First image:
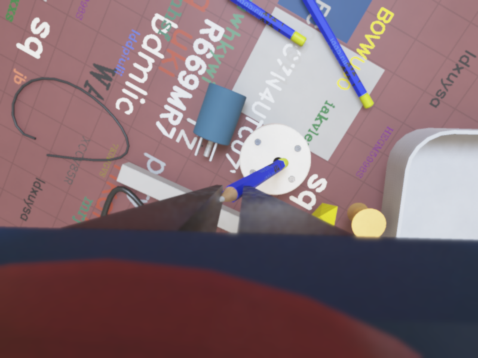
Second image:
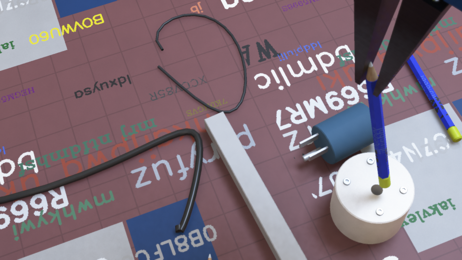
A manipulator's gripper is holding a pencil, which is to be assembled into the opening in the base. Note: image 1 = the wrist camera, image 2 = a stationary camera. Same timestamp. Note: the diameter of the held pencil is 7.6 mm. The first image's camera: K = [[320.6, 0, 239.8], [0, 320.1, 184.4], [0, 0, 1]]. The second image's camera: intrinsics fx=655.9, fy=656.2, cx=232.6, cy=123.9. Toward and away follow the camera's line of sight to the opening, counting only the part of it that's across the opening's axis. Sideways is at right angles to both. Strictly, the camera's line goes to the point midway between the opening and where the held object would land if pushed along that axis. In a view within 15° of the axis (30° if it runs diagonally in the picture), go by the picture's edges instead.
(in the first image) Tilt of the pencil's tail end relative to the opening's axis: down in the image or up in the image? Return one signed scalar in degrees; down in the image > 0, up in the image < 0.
0
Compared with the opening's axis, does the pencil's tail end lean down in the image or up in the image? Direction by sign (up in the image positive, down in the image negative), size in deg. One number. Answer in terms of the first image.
0
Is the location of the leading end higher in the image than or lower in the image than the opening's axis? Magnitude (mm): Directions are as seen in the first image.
1 mm higher
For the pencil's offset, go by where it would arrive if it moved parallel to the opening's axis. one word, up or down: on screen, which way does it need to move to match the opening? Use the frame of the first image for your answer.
down
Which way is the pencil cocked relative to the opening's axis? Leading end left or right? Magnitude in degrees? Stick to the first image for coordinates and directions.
16 degrees right
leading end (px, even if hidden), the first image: [283, 162]
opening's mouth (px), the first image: [278, 162]
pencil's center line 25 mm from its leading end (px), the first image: [275, 167]
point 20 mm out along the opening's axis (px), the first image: [279, 166]
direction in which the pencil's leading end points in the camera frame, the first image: [0.35, -0.20, 0.92]
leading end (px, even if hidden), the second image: [385, 184]
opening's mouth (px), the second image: [376, 189]
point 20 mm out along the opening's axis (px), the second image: [381, 176]
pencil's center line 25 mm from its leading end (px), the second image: [382, 161]
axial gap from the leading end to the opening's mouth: 11 mm
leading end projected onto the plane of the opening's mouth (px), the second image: [382, 191]
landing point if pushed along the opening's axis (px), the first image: [283, 160]
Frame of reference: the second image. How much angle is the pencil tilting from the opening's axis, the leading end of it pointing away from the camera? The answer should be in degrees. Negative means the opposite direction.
-5
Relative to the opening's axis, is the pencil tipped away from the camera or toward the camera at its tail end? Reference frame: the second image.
away
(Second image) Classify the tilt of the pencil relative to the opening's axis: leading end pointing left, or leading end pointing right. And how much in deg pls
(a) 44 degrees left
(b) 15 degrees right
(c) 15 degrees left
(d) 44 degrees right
b
